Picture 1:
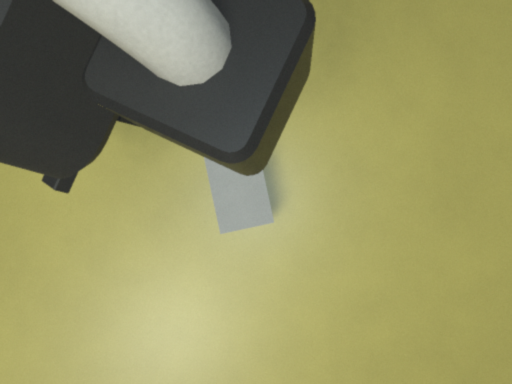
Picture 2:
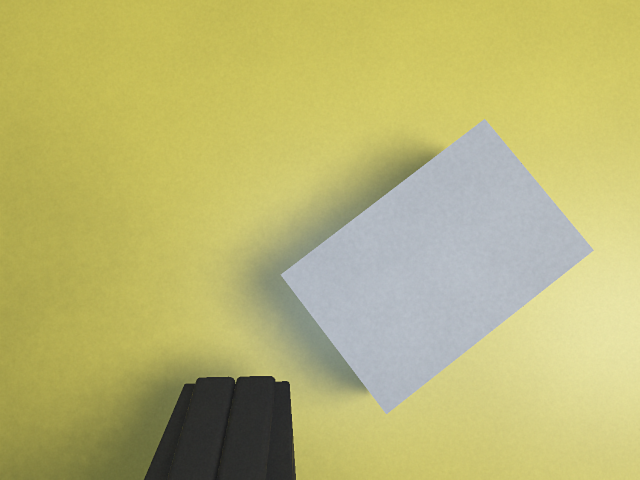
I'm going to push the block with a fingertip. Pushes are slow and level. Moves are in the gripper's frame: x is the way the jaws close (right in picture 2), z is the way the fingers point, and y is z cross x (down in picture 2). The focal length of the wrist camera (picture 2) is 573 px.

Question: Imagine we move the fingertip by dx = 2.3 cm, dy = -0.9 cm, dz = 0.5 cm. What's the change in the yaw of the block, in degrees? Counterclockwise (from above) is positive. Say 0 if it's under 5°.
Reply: 14

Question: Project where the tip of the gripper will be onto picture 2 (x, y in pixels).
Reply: (378, 372)

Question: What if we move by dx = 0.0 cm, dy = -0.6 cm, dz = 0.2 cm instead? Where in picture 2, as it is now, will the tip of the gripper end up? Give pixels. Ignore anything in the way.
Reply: (241, 401)
